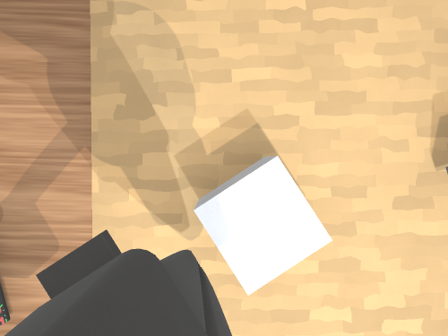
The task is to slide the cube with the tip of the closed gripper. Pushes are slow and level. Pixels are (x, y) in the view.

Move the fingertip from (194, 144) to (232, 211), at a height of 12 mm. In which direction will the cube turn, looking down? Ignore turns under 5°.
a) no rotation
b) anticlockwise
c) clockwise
b
